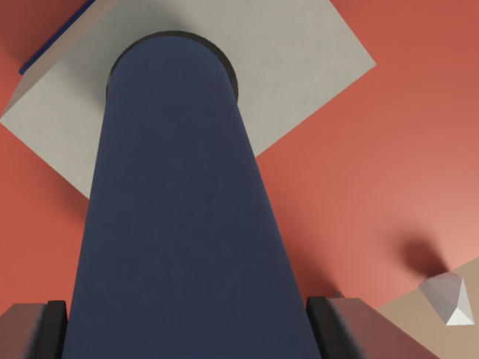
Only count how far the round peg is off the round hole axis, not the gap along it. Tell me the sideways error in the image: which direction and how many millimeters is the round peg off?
Left, 0.7 mm

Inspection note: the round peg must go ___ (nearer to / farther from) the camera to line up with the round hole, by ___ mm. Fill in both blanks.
Farther from, 0.9 mm

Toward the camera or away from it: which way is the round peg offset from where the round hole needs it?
Toward
